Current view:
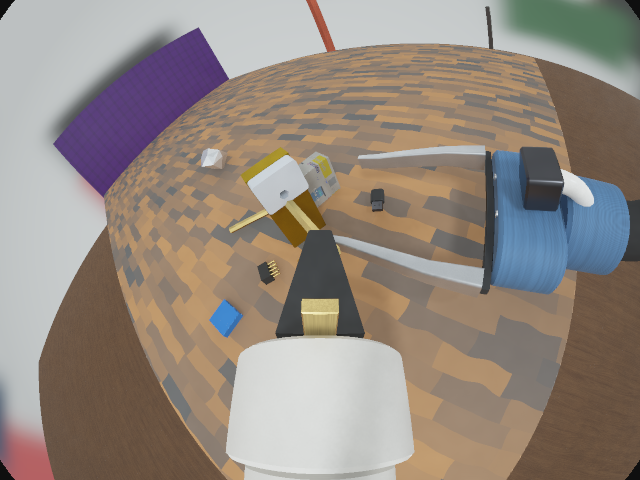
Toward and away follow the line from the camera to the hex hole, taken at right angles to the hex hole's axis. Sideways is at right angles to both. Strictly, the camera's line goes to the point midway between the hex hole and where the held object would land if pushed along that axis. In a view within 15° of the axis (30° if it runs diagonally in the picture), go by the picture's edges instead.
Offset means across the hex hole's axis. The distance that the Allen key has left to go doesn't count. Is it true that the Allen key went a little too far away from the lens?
Yes
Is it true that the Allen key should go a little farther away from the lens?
No
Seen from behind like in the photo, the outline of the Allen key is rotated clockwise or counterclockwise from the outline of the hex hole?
clockwise
